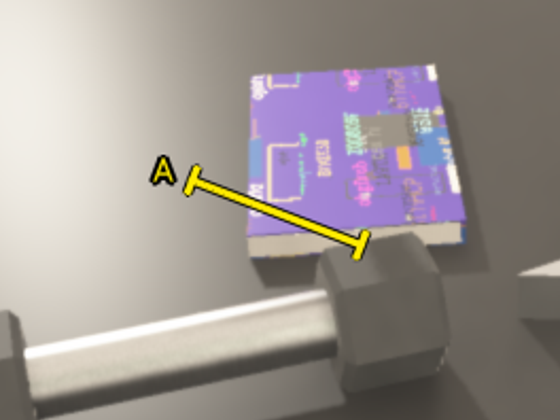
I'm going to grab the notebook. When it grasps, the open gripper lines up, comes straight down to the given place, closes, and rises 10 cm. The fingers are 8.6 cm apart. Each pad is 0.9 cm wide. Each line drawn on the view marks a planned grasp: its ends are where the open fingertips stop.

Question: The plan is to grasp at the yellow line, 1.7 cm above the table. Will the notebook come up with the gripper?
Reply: No.
